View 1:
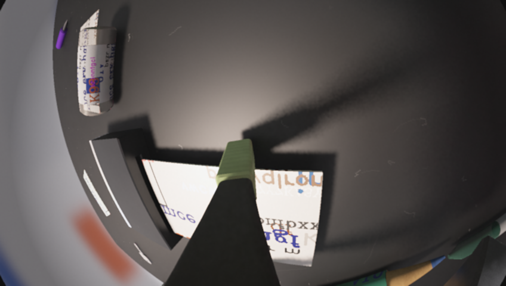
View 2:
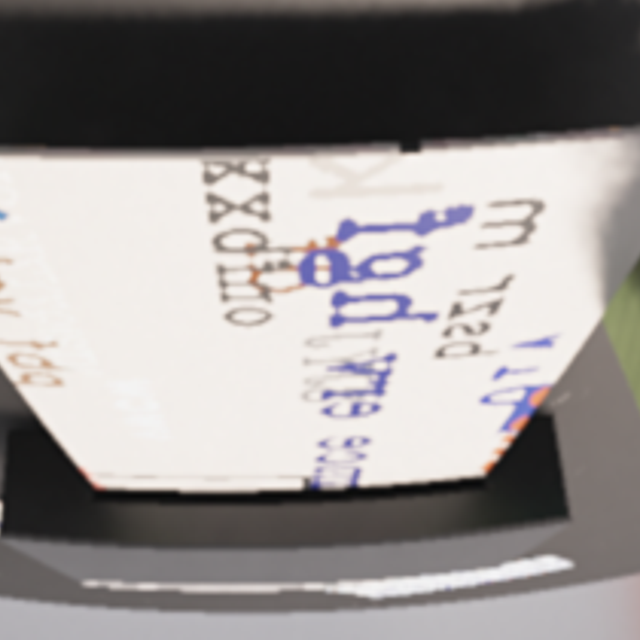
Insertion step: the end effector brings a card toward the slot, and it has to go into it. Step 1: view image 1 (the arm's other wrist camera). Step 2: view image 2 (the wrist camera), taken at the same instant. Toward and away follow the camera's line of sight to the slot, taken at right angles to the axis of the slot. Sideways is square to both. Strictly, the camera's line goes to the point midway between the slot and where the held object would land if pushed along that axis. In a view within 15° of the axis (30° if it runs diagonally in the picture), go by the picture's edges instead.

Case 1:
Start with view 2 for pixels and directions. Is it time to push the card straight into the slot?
Yes. It's lined up and straight, so slide it straight in.
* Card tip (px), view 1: [159, 200]
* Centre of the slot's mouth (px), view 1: [155, 199]
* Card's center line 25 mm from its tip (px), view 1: [189, 210]
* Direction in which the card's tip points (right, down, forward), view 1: [-0.93, 0.00, 0.37]
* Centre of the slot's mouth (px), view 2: [288, 490]
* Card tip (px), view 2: [290, 484]
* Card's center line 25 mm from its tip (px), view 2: [291, 438]
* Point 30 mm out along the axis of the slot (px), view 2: [283, 438]
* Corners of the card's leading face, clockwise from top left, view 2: [107, 480], [473, 469], [473, 474], [106, 486]
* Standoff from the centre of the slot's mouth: 0.3 cm
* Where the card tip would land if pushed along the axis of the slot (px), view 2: [291, 489]
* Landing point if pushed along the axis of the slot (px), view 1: [155, 199]
